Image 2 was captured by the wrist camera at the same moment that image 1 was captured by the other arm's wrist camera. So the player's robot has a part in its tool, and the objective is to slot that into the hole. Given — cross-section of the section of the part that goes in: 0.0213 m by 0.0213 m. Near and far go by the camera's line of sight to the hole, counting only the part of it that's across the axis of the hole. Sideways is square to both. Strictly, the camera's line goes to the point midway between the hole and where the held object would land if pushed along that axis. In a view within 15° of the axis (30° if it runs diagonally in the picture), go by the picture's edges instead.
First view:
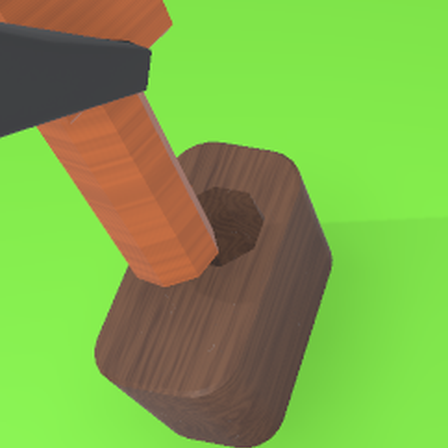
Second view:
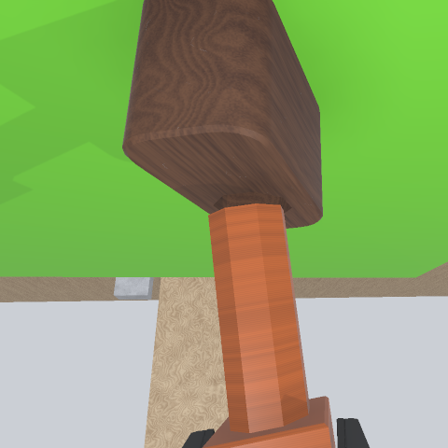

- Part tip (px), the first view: [175, 252]
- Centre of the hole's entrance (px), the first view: [217, 225]
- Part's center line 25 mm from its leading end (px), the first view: [136, 184]
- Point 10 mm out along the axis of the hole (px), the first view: [205, 206]
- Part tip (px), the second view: [247, 212]
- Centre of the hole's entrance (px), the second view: [253, 206]
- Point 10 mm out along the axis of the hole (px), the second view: [252, 234]
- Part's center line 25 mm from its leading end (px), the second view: [257, 293]
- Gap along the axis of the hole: 7.8 mm
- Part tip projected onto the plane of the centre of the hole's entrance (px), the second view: [248, 189]
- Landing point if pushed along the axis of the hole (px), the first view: [186, 267]

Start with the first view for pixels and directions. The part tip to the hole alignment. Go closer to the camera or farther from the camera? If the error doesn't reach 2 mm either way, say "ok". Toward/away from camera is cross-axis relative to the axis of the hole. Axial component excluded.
Farther

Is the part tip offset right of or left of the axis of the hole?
Left

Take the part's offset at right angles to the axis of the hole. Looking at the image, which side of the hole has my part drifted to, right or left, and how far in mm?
Left, 13.1 mm

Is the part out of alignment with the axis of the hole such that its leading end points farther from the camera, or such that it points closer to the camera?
Closer

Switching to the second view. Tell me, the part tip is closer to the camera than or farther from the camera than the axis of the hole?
Closer

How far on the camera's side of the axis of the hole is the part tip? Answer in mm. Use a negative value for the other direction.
14.6
